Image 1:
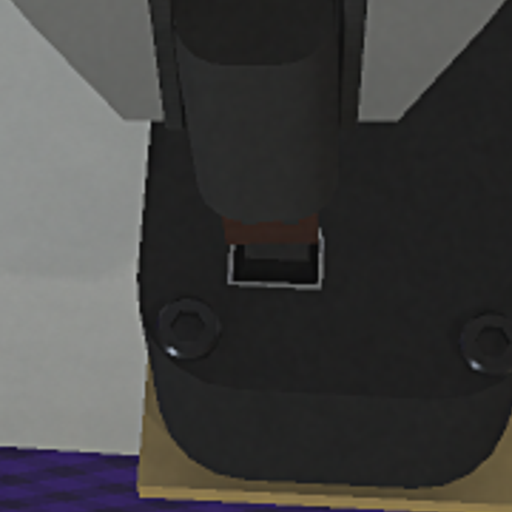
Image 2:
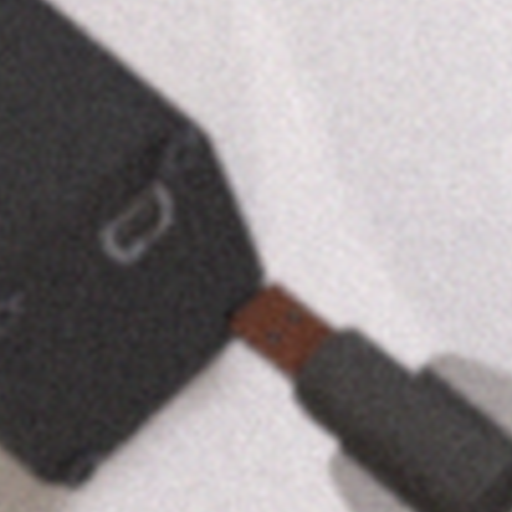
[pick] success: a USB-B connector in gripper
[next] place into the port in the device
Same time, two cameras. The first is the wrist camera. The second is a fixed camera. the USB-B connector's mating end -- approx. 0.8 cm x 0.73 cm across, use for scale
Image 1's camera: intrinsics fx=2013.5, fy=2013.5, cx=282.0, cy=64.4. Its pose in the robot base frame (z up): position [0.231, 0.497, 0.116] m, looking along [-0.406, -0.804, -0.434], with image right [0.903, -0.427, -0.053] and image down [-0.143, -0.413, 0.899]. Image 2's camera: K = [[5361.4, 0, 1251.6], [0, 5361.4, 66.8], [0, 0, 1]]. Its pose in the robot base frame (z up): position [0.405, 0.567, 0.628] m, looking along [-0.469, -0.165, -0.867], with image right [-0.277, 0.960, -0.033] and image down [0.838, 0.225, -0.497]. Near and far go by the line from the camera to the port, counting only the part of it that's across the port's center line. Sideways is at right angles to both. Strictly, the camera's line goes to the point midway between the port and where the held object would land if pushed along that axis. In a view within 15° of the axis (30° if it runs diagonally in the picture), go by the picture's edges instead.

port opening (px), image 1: (276, 246)
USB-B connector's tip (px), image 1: (272, 205)
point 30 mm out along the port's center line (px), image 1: (276, 122)
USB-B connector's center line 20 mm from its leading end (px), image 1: (264, 110)
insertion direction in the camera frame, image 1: [0.00, 0.43, 0.90]
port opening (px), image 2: (139, 225)
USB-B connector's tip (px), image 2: (257, 313)
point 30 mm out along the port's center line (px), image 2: (305, 366)
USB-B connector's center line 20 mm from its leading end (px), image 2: (374, 406)
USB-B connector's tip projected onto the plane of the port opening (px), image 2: (131, 207)
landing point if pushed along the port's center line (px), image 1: (273, 291)

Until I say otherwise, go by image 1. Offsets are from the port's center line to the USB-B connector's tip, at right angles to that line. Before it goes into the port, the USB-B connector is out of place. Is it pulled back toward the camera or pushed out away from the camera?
Pulled back

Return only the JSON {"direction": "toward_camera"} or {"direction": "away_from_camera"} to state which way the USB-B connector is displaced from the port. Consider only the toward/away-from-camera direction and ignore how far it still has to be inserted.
{"direction": "toward_camera"}

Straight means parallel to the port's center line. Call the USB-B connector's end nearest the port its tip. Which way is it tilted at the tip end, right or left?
right

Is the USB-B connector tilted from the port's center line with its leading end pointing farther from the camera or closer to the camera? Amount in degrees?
0 degrees
